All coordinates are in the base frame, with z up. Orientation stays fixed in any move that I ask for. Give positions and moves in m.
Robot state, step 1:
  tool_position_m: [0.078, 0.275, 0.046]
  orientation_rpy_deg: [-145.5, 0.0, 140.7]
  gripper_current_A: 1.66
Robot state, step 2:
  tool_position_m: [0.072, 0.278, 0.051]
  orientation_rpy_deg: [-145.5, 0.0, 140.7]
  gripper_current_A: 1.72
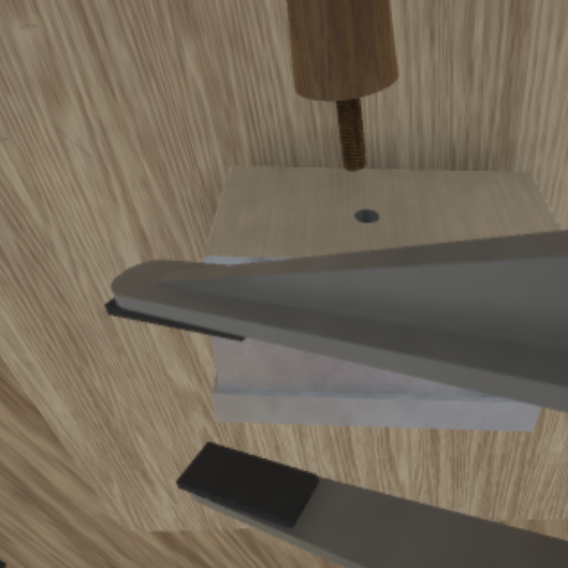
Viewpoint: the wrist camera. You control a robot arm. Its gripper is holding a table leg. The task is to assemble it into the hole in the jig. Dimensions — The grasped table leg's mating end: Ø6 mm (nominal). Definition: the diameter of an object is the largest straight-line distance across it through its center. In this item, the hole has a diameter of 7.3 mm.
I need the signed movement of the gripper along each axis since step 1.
[-0.006, 0.003, 0.005]

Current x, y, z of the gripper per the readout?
[0.072, 0.278, 0.051]
